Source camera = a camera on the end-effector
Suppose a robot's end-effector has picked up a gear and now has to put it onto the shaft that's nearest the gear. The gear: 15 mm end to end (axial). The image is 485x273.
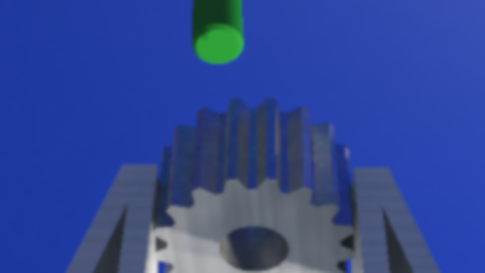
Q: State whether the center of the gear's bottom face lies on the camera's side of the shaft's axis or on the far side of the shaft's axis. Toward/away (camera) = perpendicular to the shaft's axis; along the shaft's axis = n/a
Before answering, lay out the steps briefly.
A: Leading end at (255, 167), shaft at (217, 46)
Gap along the axis ≈ 25.6 mm
Pushed straight on, it lands at (248, 50)
Its miss has a component of 5.1 px away from the camera
Scale that way ≈ 4.93 px/mm
Offset = 5.1 / 4.93 = 1.0 mm
Final answer: far side

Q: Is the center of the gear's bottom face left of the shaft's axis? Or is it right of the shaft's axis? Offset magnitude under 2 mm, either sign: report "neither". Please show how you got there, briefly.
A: Leading end at (255, 167), shaft at (217, 46)
Gap along the axis ≈ 25.6 mm
Pushed straight on, it lands at (248, 50)
Its miss has a component of 31.2 px right
Scale that way ≈ 6.38 px/mm
Offset = 31.2 / 6.38 = 4.9 mm
Final answer: right

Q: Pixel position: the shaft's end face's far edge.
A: (218, 63)

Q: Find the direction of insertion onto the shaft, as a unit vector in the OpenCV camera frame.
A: [-0.04, -0.61, 0.79]

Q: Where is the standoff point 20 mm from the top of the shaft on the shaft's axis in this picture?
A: (219, 135)

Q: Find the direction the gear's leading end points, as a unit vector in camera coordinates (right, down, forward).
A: [0.01, -0.62, 0.79]

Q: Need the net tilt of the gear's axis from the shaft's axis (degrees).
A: 3
